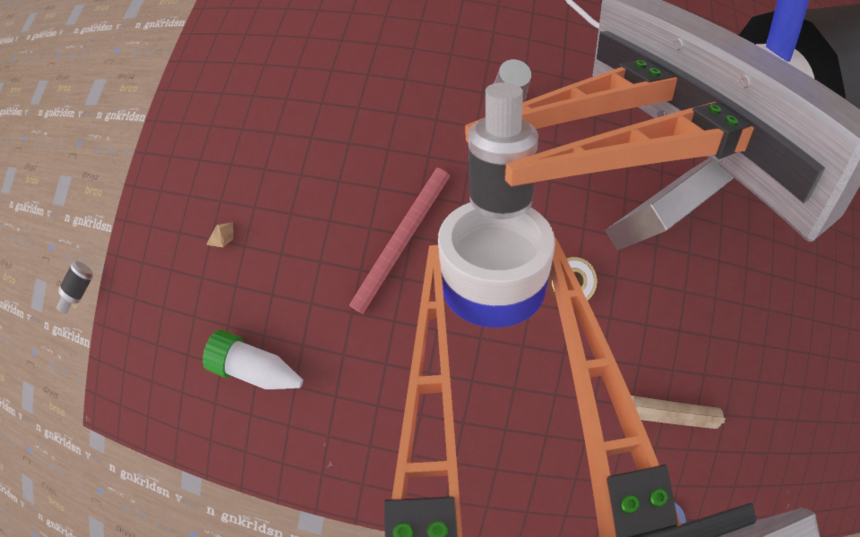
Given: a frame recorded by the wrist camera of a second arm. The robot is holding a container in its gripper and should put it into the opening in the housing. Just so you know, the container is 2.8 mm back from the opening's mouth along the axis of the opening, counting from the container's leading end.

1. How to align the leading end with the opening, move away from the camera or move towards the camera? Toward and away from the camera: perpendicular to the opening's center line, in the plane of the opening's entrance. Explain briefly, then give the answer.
Leading end at [501, 202], opening at [496, 235]
Gap along the axis ≈ 2.8 mm
Pushed straight in, it lands at [500, 209]
Its miss has a component of 26.9 px away from the camera
Scale that way ≈ 2.18 px/mm
Offset = 26.9 / 2.18 = 12.3 mm
Final answer: towards

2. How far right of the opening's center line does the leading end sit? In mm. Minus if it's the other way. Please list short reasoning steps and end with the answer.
Leading end at [501, 202], opening at [496, 235]
Gap along the axis ≈ 2.8 mm
Pushed straight in, it lands at [500, 209]
Its miss has a component of 2.7 px right
Scale that way ≈ 3.17 px/mm
Offset = 2.7 / 3.17 = 0.9 mm
Final answer: 0.9

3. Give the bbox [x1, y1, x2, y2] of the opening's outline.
[451, 205, 542, 270]

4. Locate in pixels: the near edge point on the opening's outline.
[494, 270]

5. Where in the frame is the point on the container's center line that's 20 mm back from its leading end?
[502, 150]

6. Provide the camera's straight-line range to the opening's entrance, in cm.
14.0 cm

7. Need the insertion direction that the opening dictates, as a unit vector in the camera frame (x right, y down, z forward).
[0.07, 0.66, 0.75]

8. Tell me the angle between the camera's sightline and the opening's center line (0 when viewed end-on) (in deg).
45

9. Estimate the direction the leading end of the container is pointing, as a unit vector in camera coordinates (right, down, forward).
[0.08, 0.67, 0.74]

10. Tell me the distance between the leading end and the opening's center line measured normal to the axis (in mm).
12.4
